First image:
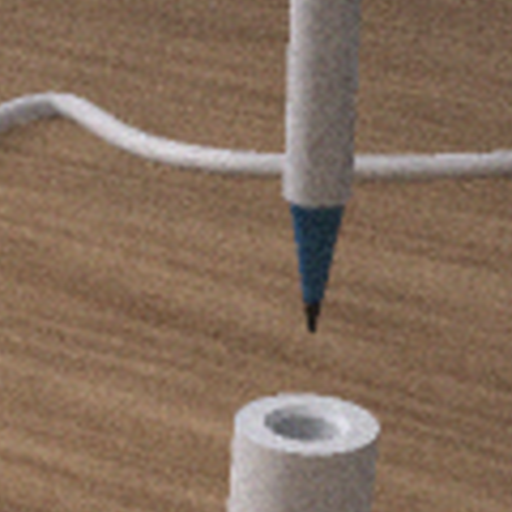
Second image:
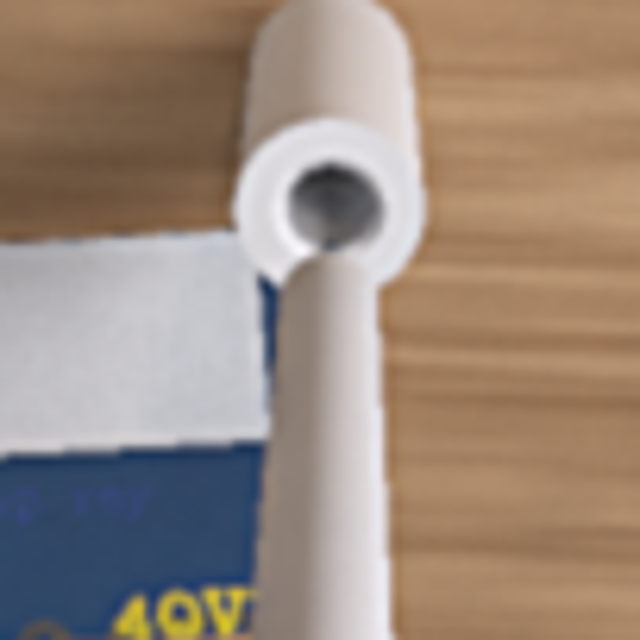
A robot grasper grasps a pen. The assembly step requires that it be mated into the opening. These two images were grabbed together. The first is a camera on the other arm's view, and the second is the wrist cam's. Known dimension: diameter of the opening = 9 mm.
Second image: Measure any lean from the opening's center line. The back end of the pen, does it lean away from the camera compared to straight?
No
